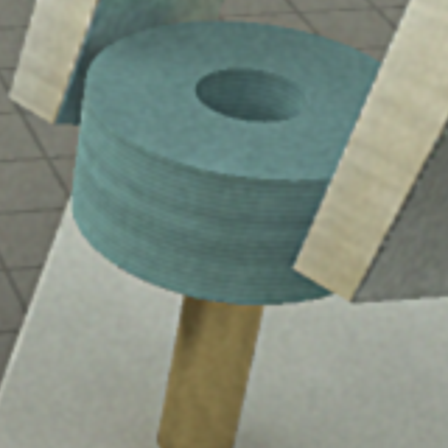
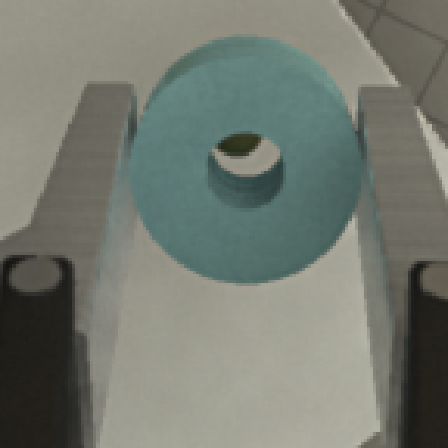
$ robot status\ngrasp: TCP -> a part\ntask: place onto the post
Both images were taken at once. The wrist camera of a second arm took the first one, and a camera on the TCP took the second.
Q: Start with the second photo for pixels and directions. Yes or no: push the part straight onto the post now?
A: No. Shift the part 1.4 mm left. Then guide it straight on.
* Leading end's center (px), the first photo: (229, 218)
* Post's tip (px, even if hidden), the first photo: (232, 257)
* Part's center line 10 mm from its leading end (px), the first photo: (248, 114)
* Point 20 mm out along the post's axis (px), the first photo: (275, 45)
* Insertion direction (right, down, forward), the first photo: [-0.04, 0.78, 0.63]
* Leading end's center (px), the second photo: (246, 140)
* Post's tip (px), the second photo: (236, 130)
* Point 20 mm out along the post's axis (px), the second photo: (232, 185)
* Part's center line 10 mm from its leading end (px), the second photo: (245, 166)
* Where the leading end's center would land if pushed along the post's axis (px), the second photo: (247, 132)
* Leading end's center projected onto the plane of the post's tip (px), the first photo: (222, 249)
